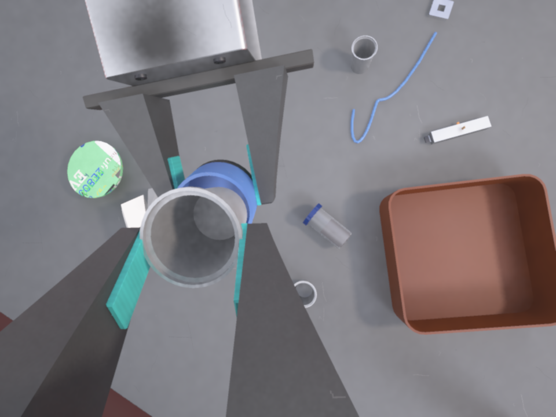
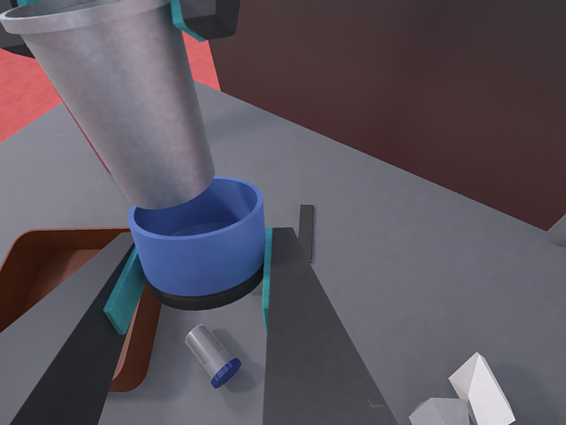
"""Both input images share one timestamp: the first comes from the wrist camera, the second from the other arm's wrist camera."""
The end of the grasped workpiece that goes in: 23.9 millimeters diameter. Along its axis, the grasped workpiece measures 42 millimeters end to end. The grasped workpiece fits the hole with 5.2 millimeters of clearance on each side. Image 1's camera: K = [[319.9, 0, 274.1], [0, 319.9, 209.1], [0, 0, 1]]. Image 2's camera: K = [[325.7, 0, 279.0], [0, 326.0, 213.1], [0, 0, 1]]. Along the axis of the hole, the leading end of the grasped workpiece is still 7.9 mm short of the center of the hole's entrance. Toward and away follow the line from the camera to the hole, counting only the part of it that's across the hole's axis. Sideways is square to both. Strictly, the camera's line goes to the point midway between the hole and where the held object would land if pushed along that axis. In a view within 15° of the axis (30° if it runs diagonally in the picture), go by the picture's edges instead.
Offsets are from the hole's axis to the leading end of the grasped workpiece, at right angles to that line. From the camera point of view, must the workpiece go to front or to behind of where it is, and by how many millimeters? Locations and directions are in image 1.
To behind, 4.6 mm
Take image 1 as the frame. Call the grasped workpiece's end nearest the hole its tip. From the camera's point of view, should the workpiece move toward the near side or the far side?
Toward the far side.
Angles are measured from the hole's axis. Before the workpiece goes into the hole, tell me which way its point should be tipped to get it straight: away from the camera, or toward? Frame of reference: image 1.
Toward
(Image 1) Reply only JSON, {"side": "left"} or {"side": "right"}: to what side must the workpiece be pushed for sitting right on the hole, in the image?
{"side": "left"}
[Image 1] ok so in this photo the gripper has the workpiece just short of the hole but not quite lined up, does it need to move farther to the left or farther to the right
farther to the left
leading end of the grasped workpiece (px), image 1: (219, 214)
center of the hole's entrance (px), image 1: (212, 211)
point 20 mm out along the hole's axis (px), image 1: (199, 231)
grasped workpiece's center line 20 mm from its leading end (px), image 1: (208, 224)
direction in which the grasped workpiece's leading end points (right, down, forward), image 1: [0.04, -0.16, 0.99]
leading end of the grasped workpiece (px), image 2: (171, 179)
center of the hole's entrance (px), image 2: (197, 202)
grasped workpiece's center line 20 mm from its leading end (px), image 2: (141, 109)
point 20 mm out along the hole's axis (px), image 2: (184, 132)
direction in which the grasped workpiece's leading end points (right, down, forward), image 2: [0.12, 0.73, 0.67]
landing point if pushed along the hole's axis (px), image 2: (177, 205)
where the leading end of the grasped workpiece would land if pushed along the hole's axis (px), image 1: (223, 207)
